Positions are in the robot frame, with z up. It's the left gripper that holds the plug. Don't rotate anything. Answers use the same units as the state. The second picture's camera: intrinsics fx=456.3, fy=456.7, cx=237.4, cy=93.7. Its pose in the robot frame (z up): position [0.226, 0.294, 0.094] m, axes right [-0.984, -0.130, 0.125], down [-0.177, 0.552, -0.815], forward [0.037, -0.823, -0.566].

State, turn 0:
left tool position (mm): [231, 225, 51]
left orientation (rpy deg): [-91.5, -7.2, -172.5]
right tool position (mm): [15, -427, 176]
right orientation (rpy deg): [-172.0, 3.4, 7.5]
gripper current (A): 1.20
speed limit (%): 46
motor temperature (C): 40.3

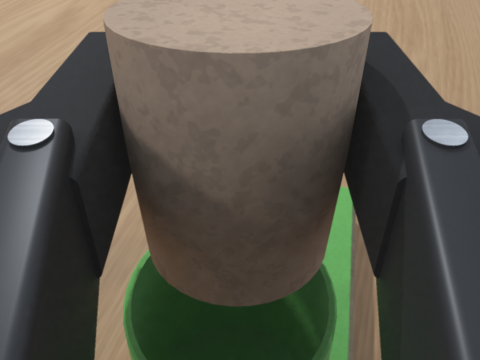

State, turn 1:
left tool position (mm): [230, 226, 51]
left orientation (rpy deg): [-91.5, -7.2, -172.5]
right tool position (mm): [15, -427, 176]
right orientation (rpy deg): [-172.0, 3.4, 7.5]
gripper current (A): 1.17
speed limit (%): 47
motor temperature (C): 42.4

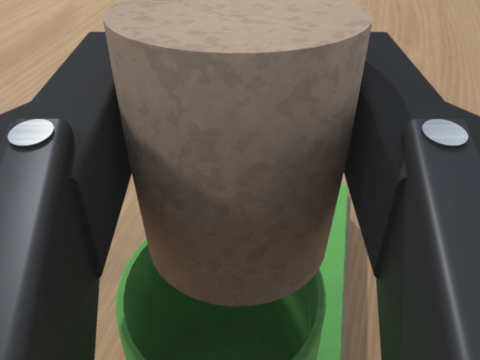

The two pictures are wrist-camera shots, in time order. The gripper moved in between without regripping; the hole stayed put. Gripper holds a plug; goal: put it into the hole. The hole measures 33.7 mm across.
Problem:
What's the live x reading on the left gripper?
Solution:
230

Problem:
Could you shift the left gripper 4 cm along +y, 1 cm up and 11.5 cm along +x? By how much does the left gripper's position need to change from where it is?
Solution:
[115, 40, 10]
